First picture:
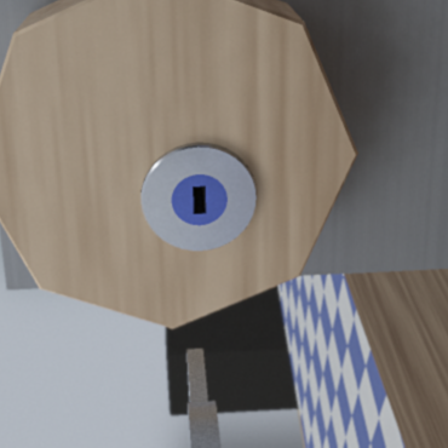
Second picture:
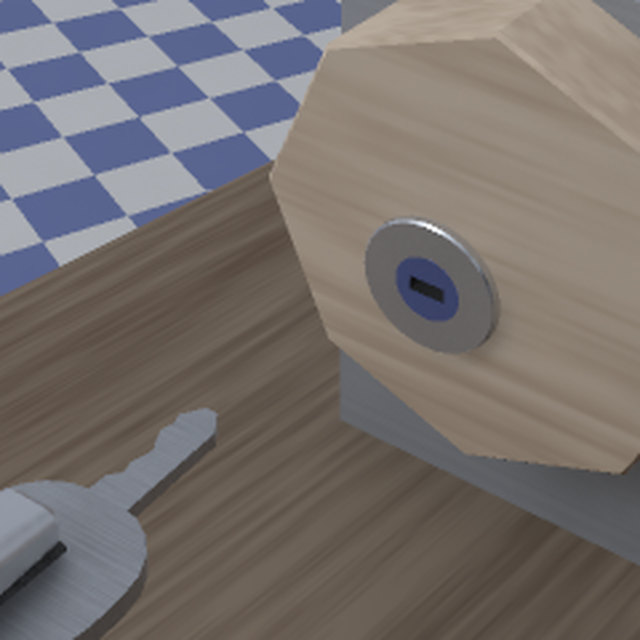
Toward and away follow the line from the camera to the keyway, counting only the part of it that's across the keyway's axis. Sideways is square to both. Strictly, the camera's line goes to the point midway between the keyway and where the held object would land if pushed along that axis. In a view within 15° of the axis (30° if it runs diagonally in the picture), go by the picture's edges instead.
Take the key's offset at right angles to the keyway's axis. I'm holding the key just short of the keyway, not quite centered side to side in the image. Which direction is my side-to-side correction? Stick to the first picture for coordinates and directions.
Rightward.
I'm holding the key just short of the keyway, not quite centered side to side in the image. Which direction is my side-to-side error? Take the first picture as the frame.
Leftward.
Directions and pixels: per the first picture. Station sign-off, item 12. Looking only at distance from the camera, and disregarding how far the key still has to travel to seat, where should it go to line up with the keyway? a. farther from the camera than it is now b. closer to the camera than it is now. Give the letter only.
b
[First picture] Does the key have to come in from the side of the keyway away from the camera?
Yes
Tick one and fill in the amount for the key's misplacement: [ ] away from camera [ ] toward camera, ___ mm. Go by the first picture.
Away from camera, 6.2 mm
